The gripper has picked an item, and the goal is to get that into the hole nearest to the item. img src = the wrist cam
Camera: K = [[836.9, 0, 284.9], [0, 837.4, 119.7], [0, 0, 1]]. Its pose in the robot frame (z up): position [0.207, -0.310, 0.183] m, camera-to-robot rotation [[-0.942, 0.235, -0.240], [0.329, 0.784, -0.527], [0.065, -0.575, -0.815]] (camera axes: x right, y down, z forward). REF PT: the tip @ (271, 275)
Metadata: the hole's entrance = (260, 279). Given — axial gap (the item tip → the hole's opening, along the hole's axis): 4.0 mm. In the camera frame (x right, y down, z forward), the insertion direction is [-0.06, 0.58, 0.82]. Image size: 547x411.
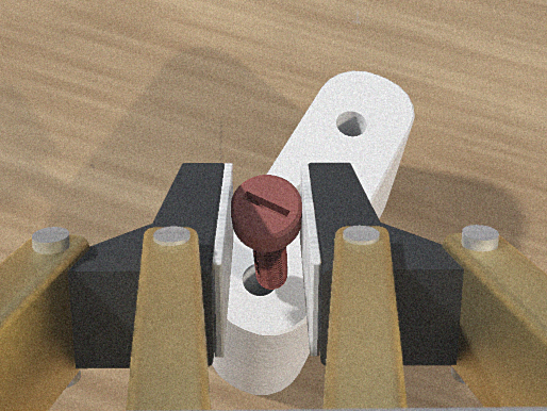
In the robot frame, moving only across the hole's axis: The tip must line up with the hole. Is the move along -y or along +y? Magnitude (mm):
1.5 mm -y
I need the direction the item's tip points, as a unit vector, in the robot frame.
[-0.09, -0.02, -1.00]
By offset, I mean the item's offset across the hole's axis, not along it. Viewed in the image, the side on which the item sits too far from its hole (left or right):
Right
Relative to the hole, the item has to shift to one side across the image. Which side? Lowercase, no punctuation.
left
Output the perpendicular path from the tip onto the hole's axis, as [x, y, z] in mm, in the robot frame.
[1.7, -1.5, 0.0]
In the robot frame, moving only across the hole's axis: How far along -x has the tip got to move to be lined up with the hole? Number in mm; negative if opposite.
-1.7
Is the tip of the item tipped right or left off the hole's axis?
Right
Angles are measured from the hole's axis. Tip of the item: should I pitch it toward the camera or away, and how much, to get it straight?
Toward, 3.1°
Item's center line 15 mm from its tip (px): (269, 241)
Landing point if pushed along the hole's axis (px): (270, 284)
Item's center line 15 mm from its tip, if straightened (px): (276, 237)
